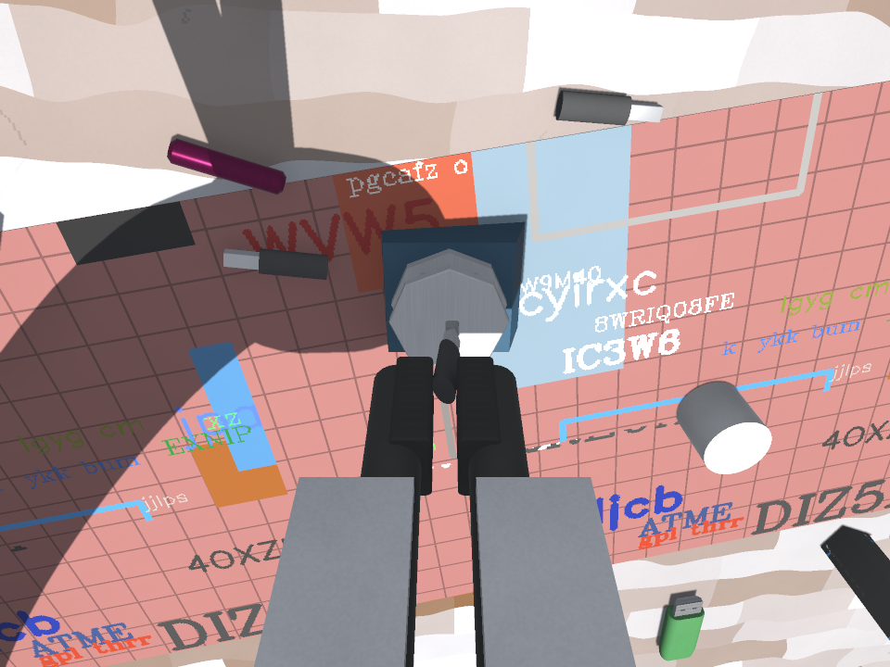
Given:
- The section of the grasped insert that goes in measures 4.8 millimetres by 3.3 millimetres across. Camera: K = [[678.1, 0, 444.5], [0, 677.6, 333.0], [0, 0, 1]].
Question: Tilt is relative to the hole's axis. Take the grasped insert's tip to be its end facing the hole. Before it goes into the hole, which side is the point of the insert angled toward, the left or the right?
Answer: It's angled toward the right.

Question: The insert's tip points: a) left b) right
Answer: b

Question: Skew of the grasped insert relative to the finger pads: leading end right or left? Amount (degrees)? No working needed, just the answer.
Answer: 4.4° right

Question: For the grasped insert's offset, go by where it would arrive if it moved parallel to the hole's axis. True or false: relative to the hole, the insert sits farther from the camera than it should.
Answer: False

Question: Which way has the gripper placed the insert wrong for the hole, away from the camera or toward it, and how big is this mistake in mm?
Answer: Toward the camera, 4.4 mm.

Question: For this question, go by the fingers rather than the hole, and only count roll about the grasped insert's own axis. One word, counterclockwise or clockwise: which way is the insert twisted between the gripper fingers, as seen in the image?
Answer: counterclockwise

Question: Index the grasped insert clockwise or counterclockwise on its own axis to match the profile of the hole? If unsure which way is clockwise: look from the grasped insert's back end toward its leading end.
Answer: Clockwise

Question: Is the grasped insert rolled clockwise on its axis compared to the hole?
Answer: No

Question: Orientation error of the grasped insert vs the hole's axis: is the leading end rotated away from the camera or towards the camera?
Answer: Away

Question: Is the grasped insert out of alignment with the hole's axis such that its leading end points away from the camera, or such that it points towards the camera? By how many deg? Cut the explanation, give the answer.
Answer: 9.1° away
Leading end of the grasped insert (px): (452, 336)
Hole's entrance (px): (452, 328)
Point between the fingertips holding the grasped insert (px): (444, 383)
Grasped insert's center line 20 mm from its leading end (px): (447, 368)
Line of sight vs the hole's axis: 33.3°
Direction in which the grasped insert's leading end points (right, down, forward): [0.08, -0.42, 0.91]
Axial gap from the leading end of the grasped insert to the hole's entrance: 10.7 mm
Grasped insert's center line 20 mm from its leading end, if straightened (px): (453, 378)
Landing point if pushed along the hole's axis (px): (452, 316)
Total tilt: 10.0°
